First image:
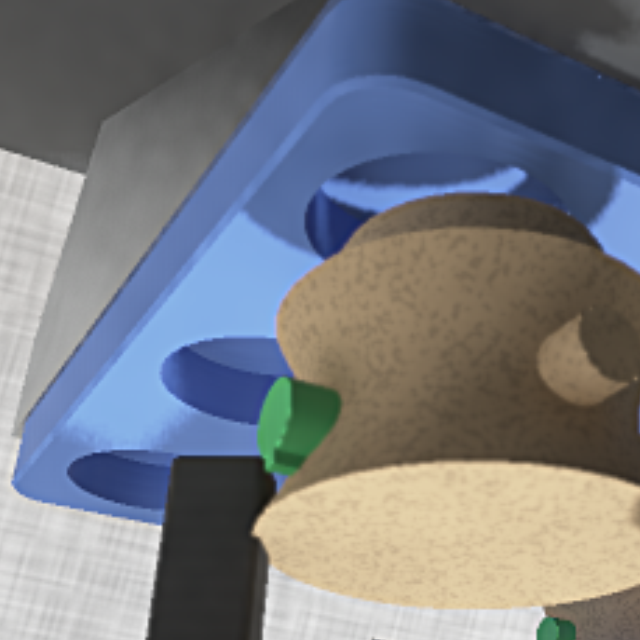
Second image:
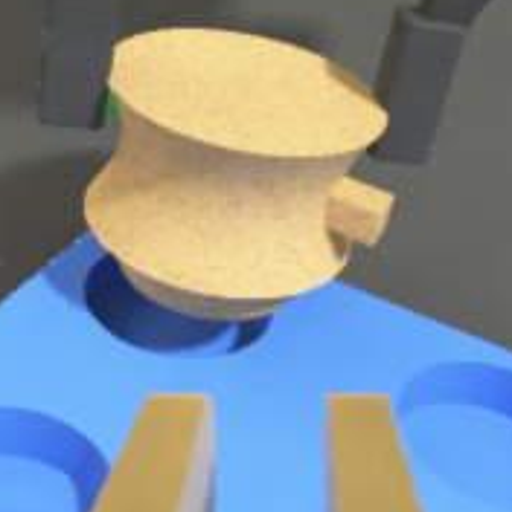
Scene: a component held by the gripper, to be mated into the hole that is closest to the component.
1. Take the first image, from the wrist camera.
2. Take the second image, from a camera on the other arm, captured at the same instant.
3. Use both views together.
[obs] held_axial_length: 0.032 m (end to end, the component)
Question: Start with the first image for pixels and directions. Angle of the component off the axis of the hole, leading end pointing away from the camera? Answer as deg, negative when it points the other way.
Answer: 1
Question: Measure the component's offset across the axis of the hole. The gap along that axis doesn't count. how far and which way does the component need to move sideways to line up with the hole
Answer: 4.1 mm left
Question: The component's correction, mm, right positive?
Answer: -4.1 mm
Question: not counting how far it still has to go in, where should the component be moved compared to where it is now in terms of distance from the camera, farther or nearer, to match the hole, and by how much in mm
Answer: farther, 1.4 mm
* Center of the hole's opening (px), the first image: (438, 233)
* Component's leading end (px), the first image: (473, 269)
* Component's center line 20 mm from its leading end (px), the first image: (473, 432)
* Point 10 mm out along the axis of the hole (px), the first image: (435, 309)
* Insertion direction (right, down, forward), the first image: [0.02, -0.87, 0.49]
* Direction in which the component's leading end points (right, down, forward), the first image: [0.00, -0.86, 0.51]
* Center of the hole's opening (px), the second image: (180, 295)
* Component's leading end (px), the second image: (209, 264)
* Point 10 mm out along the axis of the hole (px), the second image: (189, 244)
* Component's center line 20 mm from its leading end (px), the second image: (232, 157)
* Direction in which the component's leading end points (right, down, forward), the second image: [-0.21, 0.88, 0.43]
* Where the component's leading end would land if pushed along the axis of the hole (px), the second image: (204, 291)
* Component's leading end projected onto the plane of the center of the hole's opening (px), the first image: (474, 228)
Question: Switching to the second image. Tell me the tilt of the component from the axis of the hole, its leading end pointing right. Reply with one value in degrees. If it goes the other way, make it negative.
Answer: -1
